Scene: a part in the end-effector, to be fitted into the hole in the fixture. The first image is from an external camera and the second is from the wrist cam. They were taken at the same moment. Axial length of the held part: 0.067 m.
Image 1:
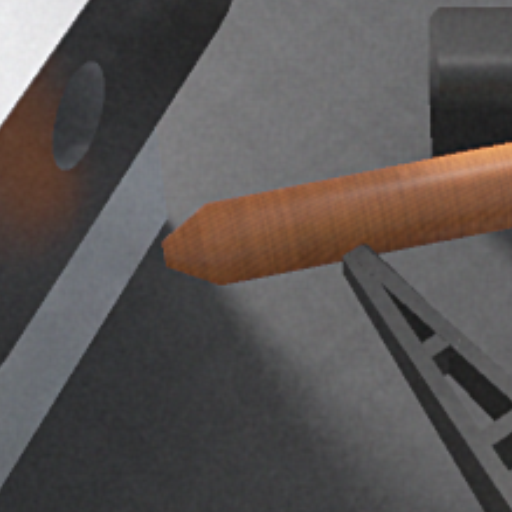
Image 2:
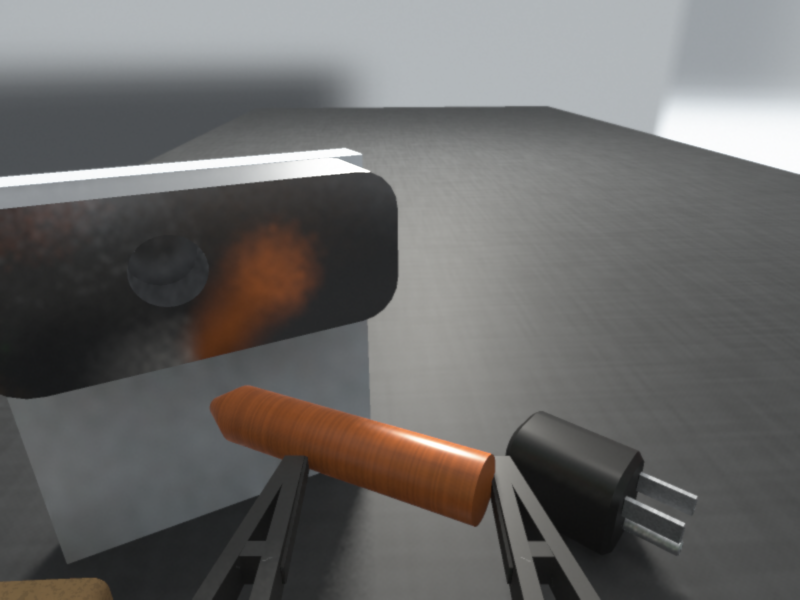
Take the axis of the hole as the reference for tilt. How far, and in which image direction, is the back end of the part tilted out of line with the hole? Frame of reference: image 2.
33.7° to the right
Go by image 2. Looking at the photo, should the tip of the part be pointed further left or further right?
It should be pointed further right.
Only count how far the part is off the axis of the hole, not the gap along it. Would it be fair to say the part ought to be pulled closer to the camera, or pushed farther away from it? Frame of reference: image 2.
pulled
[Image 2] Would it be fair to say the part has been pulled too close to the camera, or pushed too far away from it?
pushed
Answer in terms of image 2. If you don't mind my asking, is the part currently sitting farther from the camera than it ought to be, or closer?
farther
